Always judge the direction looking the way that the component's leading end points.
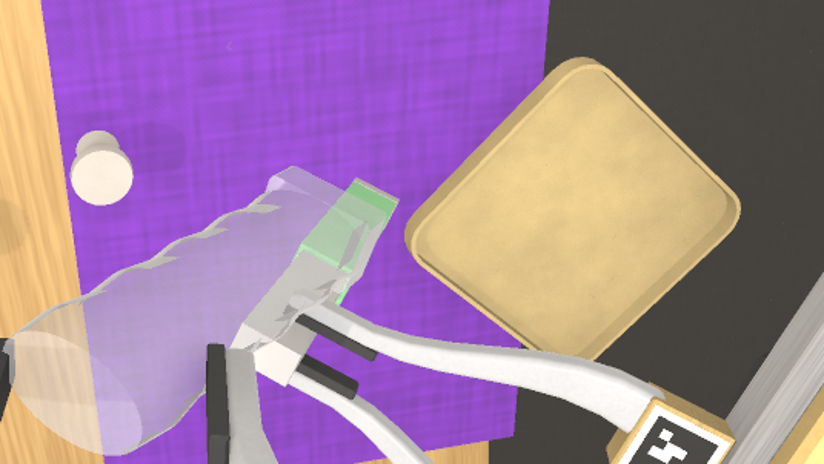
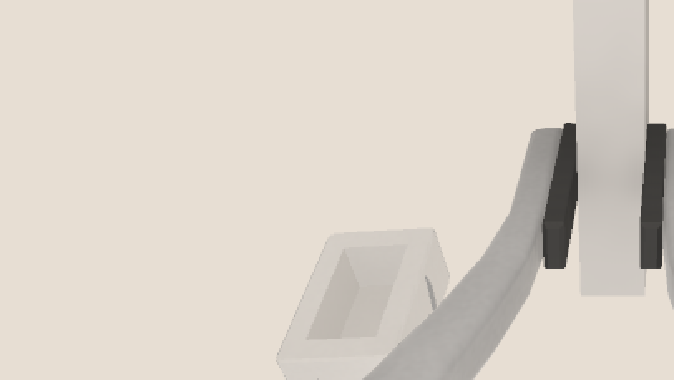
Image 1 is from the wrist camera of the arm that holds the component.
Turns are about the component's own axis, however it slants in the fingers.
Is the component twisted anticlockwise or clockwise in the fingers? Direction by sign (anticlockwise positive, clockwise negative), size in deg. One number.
-17.1
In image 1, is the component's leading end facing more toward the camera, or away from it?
Away
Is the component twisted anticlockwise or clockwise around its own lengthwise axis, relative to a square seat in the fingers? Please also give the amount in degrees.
Clockwise, 17.1°
